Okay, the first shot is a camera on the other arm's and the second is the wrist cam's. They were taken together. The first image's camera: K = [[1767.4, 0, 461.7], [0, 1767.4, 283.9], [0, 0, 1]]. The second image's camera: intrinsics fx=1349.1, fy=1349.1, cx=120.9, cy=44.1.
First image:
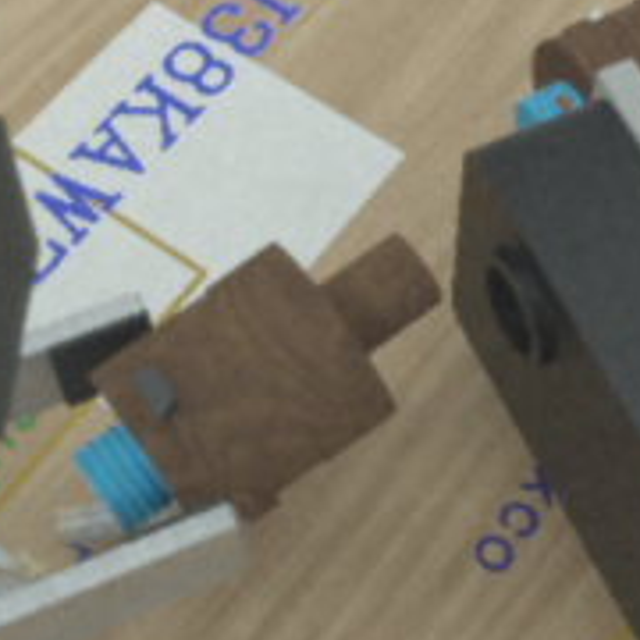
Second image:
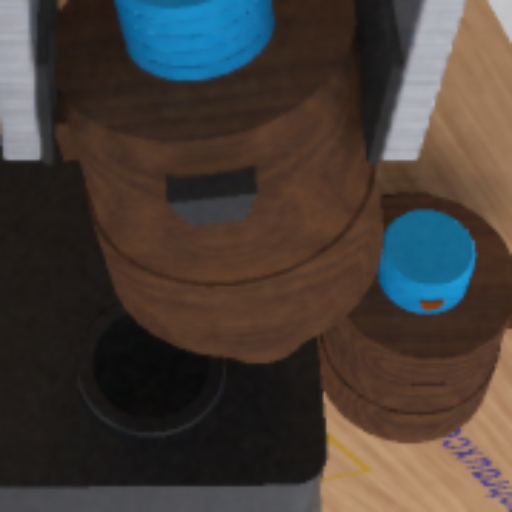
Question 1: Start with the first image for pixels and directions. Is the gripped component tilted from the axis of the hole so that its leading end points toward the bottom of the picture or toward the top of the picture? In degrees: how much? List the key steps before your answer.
Leading end at (419, 266)
50 mm back along its center line: (171, 443)
If it were straight, that would be at (138, 382)
The difference has a component of 69.1 px toward the bottom of the picture
At about 6.22 px/mm, that's 69.1 / 6.22 = 11.1 mm
Its back end leans asin(11.1 / 50) = 13° that way, so its leading end points toward the top of the picture
Answer: Up, 13 degrees
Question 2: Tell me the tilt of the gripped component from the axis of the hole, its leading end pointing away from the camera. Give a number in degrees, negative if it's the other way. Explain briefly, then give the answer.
If it were straight, the gripped component would be seen about 76° from end-on
It's seen about 80° from end-on
Its back end leans 80 - 76 = 4° further from the camera, so its leading end points nearer to the camera
Answer: -4
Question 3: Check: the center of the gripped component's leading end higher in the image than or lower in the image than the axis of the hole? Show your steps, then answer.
Leading end at (419, 266), hole at (508, 311)
Gap along the axis ≈ 8.9 mm
Pushed straight in, it lands at (466, 246)
Its miss has a component of 76.3 px toward the top of the picture
Scale that way ≈ 6.02 px/mm
Offset = 76.3 / 6.02 = 12.7 mm
Answer: Higher
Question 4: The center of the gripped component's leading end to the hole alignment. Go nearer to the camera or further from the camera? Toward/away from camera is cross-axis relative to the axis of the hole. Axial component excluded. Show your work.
The first image: leading end at (419, 266), hole at (508, 311)
The second image: leading end at (260, 320), hole at (150, 362)
Let g be the gap along the axis, d the offset away from the first image's camera, and s the offset downward in the first image
s ≈ -12.7 mm
In the first image it looks 10.7 mm out along the axis: 0.96 g + 0.27 d + 0.01 s = 10.7
In the second image it looks 5.4 mm out along the axis: 0.42 g + 0.82 d + 0.39 s = 5.4
Solving: g = 9.0 mm, d = 8.0 mm
Answer: Nearer
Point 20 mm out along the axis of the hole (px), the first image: (398, 358)
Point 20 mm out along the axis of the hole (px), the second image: (150, 295)
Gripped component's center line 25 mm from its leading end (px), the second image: (235, 201)
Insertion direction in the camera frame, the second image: [0.02, 0.61, 0.79]
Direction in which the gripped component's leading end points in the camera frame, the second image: [0.19, 0.72, 0.66]
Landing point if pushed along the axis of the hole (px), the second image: (256, 349)
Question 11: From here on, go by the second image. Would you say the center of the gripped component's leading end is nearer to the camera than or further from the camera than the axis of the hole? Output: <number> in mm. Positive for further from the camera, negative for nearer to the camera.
3.2
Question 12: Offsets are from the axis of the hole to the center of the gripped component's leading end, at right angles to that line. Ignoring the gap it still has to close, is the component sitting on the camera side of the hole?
No
